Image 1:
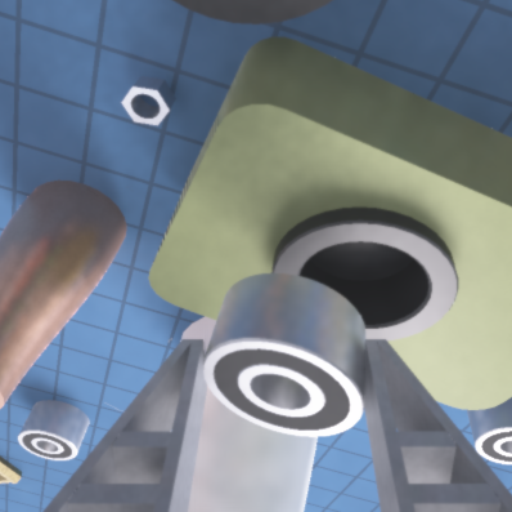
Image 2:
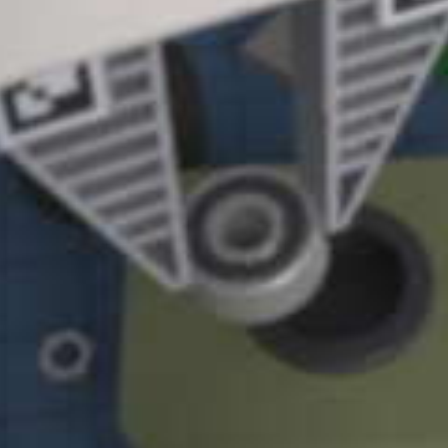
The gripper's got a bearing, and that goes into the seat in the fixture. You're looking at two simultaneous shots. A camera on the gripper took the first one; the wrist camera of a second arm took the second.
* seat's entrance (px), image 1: [362, 288]
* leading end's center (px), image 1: [292, 322]
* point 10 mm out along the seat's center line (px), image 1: [366, 344]
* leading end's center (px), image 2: [255, 258]
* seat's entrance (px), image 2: [335, 278]
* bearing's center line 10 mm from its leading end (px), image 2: [244, 227]
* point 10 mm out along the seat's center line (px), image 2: [333, 246]
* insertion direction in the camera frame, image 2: [0.02, 0.62, 0.78]
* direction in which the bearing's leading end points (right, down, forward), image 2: [0.12, 0.58, 0.80]
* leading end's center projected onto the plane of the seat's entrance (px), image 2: [260, 289]
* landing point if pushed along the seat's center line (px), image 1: [296, 268]
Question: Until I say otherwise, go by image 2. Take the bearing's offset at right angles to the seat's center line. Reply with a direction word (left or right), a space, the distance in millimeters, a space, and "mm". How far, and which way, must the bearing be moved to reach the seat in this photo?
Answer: right 13.2 mm
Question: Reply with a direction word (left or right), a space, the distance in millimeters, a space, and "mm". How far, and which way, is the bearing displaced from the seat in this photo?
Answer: left 13.2 mm
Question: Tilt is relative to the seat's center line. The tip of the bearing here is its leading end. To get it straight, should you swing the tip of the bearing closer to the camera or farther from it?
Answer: closer
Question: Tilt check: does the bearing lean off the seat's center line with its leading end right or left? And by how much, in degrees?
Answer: right, 5°
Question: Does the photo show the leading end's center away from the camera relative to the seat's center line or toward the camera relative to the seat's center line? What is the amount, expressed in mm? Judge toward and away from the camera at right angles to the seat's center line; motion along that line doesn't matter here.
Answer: toward, 0.8 mm
